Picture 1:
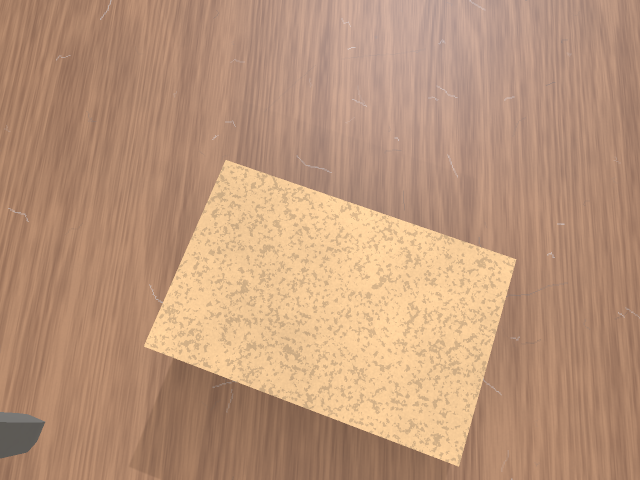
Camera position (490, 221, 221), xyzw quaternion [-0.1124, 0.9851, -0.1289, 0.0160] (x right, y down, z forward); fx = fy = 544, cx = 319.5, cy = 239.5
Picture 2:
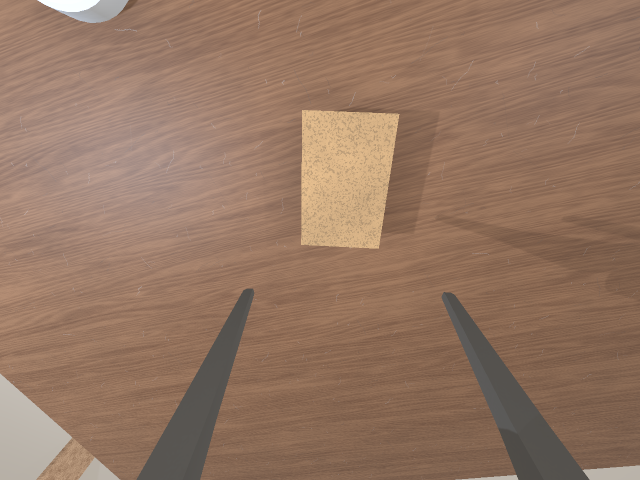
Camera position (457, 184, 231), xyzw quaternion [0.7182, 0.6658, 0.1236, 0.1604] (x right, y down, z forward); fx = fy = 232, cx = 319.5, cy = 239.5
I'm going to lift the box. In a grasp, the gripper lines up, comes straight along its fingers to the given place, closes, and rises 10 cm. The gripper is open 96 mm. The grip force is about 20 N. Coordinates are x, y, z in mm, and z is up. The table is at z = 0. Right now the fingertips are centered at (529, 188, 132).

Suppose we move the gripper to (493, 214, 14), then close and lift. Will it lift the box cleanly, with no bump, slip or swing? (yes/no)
no

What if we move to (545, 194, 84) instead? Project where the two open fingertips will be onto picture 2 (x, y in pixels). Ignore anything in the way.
(285, 269) and (418, 272)
